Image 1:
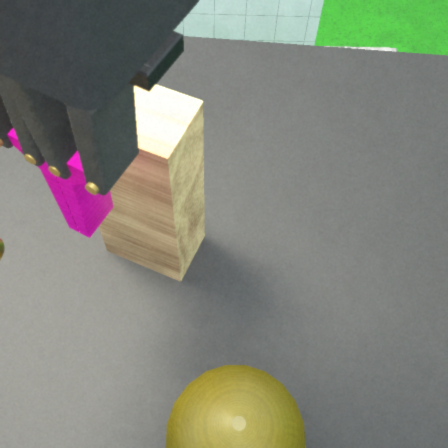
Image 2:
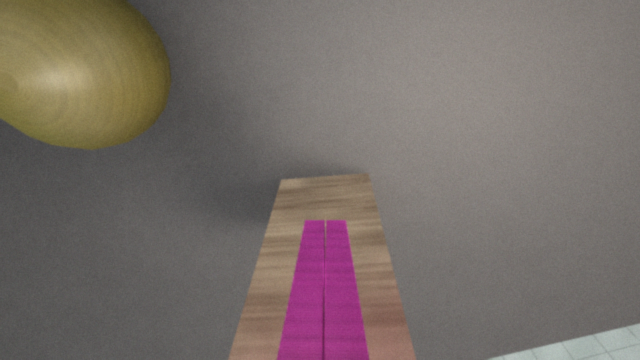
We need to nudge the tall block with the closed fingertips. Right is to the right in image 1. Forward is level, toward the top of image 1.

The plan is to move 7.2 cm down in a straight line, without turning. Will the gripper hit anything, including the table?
No.
